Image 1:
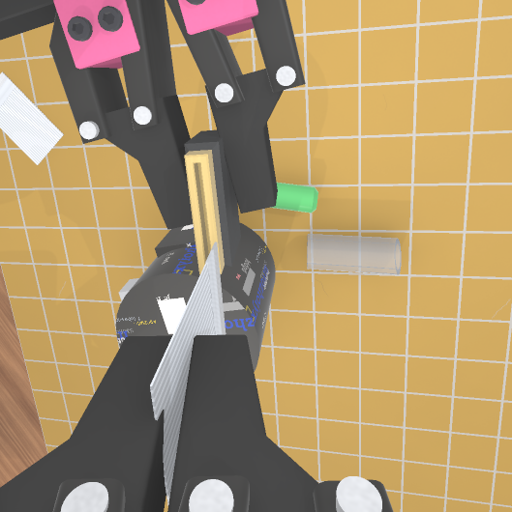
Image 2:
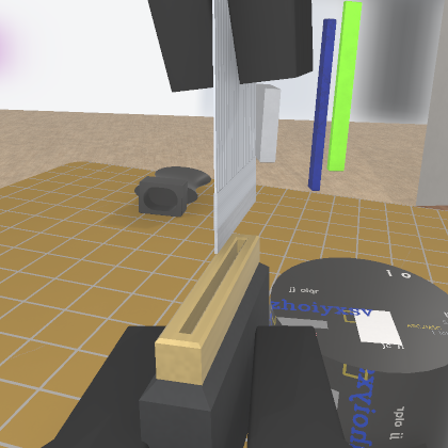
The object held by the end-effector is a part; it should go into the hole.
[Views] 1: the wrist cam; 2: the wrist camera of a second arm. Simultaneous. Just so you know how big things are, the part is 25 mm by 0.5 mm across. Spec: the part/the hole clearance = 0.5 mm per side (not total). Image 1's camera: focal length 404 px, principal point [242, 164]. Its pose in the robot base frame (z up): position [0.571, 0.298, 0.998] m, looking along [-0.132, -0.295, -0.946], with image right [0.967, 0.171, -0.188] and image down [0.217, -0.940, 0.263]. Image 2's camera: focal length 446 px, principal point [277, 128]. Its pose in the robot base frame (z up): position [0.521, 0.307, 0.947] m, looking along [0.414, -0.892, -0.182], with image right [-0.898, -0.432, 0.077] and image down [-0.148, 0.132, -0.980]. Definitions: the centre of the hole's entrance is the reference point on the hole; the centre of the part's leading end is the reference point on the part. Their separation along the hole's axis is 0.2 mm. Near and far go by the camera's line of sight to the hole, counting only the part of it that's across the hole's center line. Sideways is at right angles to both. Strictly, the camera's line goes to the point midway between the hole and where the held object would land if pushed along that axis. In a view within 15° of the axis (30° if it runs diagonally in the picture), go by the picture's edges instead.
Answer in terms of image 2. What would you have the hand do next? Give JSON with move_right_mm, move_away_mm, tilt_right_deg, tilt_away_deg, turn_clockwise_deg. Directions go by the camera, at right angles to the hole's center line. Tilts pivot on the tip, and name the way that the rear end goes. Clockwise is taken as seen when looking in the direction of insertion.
{"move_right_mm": -3.3, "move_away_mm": -18.6, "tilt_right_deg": -1, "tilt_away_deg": 0, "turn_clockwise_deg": -1}
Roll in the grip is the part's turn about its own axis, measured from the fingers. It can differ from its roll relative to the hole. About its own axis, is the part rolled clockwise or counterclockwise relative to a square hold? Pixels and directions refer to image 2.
Counterclockwise
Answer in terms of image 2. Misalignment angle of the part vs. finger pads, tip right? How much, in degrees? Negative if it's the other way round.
-9
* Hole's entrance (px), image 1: [203, 217]
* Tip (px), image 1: [220, 289]
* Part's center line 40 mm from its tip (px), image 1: [171, 435]
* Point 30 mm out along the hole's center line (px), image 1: [163, 286]
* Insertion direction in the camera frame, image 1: [0.12, -0.25, 0.96]
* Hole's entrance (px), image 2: [218, 275]
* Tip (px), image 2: [238, 223]
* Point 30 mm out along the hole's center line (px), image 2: [214, 65]
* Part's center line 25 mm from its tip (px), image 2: [238, 89]
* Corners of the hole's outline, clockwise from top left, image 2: [237, 237], [245, 238], [190, 332], [178, 330]
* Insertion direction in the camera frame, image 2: [-0.01, 0.98, 0.18]
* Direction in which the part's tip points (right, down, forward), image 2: [-0.02, 0.98, 0.18]
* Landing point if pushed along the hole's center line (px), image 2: [238, 224]
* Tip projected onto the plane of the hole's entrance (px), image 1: [220, 288]
